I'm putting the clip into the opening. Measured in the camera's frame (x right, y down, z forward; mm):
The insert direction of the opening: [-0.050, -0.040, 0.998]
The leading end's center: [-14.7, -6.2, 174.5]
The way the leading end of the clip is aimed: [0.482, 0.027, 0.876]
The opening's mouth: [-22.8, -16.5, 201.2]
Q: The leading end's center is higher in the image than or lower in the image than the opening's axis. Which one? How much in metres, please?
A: 0.0092 m lower

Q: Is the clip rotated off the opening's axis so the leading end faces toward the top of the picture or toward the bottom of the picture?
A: down

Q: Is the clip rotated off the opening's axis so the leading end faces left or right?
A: right

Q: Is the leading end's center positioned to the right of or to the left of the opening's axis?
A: right
